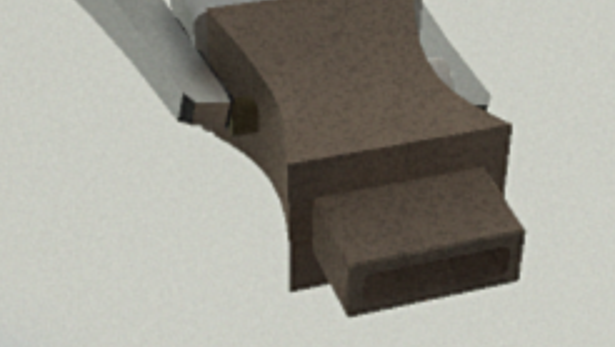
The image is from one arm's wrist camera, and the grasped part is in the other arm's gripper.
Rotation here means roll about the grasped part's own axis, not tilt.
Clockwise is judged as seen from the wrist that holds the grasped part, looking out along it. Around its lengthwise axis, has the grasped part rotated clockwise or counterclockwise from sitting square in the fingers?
clockwise

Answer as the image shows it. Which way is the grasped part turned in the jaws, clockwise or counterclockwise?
counterclockwise

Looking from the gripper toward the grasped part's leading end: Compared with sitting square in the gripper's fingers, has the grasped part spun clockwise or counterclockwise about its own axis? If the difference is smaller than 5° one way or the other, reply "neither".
clockwise

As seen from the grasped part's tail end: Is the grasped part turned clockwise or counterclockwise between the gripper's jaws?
clockwise
